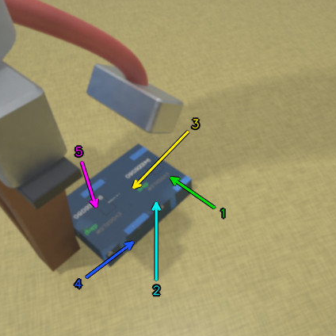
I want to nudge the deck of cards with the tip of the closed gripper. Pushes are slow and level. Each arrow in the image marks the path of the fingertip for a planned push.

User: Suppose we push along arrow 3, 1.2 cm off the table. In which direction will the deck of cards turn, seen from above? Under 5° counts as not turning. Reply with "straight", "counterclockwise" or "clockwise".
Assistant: straight
